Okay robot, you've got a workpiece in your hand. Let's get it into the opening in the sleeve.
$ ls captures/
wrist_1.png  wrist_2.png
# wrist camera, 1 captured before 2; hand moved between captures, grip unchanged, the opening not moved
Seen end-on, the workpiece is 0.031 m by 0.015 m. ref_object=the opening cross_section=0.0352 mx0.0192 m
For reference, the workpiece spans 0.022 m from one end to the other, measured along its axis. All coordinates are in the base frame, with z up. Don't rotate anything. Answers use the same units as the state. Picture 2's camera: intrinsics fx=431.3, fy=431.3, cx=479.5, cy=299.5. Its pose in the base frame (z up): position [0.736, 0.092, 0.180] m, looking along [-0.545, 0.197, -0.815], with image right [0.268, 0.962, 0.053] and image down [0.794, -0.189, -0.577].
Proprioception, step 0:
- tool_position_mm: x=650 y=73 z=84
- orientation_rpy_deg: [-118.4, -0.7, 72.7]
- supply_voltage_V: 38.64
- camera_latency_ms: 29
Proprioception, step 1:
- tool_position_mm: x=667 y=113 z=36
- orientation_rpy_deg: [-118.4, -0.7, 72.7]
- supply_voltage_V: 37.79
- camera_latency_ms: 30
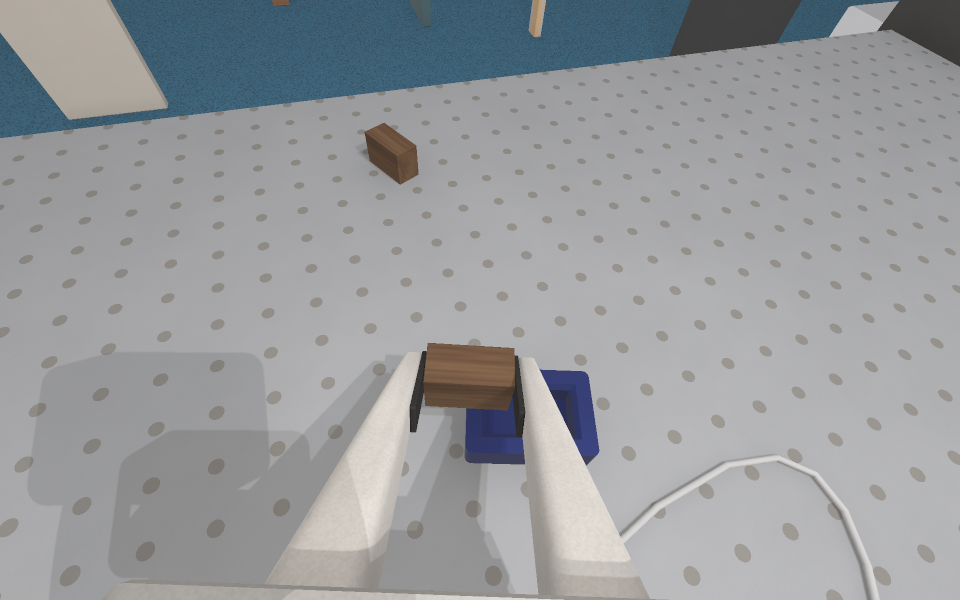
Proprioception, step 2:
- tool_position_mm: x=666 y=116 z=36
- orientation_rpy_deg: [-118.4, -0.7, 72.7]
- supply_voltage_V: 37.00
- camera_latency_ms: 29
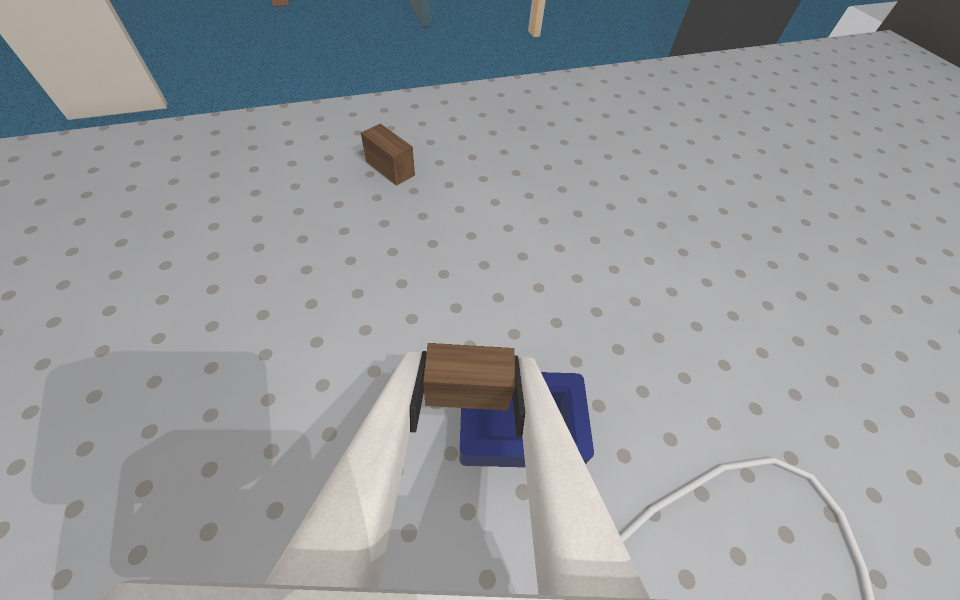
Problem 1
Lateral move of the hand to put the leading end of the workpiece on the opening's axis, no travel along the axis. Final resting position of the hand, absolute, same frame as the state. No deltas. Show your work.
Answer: Now at x=666 y=116 z=36
Move by x=11 y=21 z=0
x: 666 + 11 = 677
y: 116 + 21 = 137
z: 36 + 0 = 36
Answer: x=677 y=137 z=36

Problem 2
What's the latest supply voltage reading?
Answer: 37.00 V
